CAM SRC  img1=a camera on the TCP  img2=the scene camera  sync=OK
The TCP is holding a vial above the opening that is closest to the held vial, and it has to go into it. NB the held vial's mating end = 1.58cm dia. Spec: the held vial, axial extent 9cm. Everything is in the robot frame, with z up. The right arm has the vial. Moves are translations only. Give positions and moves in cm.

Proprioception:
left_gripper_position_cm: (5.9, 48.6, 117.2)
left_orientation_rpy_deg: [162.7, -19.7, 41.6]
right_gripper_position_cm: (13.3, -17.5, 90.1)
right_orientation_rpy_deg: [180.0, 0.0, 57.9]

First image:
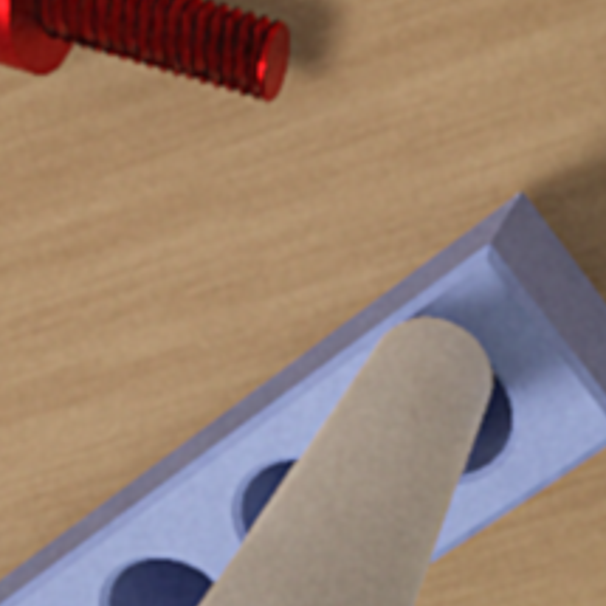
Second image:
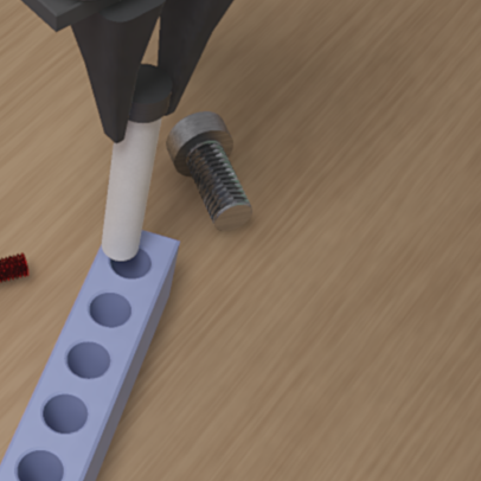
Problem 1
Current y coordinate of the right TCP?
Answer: -17.5
